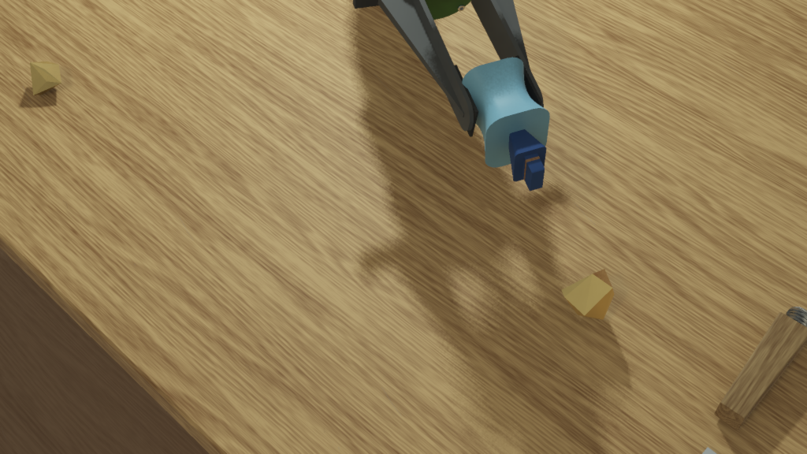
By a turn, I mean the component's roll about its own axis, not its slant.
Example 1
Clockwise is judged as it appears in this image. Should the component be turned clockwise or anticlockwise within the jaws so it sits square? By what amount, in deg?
clockwise, 9°
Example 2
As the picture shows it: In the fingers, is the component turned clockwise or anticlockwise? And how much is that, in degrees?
anticlockwise, 9°
